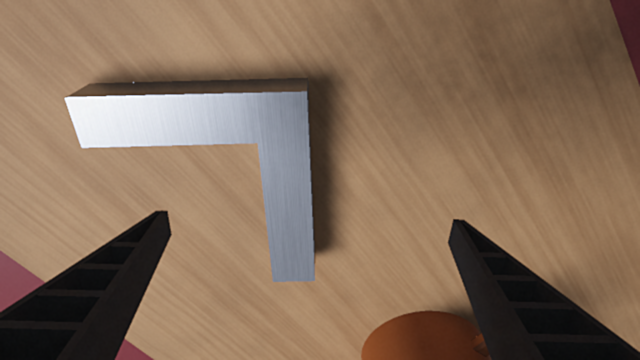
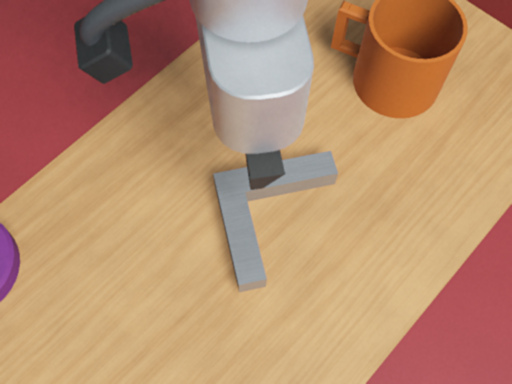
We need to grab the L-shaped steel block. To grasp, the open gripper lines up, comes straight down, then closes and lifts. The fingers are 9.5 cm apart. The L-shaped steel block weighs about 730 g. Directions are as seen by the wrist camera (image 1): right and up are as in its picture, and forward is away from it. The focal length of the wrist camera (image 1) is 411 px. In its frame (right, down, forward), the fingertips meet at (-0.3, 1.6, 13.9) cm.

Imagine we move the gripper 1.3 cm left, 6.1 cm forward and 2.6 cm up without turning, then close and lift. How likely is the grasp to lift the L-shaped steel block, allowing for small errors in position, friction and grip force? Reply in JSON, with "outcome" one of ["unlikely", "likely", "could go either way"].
{"outcome": "likely"}

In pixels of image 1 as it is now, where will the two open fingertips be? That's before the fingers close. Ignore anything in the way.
(189, 156) and (384, 163)
